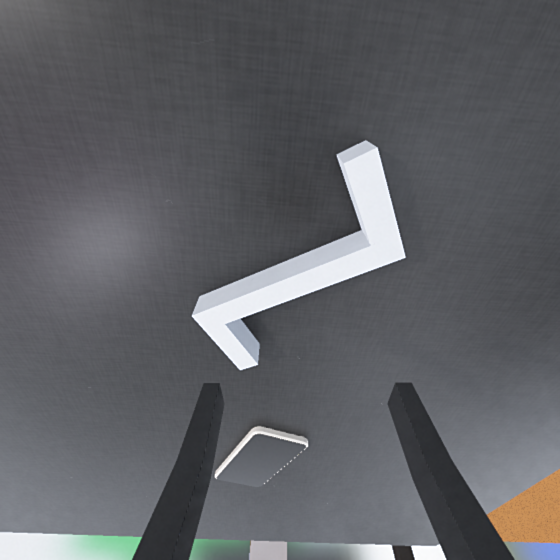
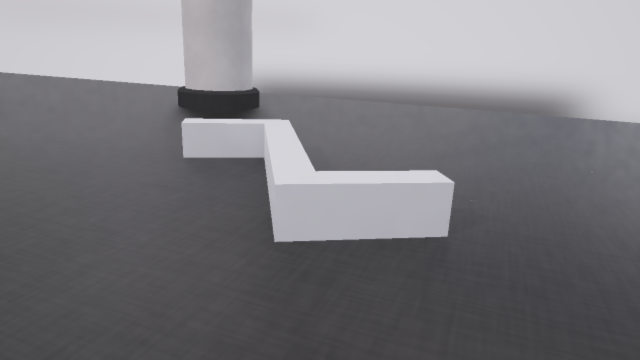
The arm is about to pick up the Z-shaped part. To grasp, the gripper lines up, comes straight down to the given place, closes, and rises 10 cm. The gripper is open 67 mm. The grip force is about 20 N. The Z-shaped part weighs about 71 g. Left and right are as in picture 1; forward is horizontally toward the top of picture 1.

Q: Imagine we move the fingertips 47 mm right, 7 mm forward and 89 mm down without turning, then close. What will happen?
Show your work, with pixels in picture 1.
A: Open fingertips: (318, 263) and (422, 262)
Their height above the table: 6 mm
Way in: a finger hits the Z-shaped part at (310, 285).
Answer: A finger hits the Z-shaped part on the way in.
